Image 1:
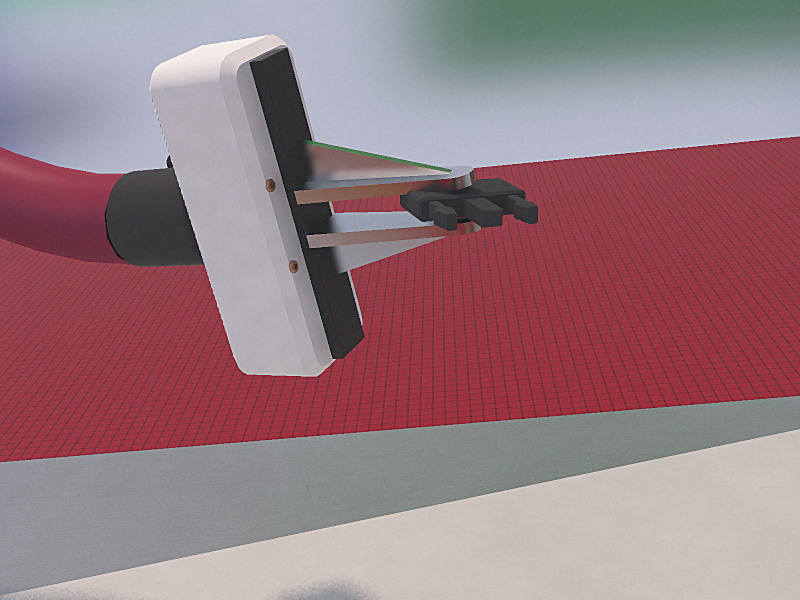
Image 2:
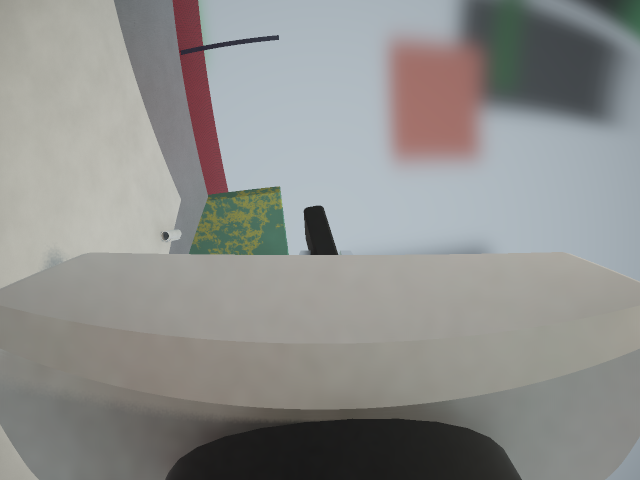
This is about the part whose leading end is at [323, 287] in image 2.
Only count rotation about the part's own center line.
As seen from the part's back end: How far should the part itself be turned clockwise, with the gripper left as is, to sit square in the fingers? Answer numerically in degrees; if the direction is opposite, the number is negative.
13
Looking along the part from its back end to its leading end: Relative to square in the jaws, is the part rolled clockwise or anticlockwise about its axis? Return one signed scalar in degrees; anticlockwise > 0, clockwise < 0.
13
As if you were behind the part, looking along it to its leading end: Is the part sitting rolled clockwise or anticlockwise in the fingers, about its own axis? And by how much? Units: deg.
13 degrees anticlockwise
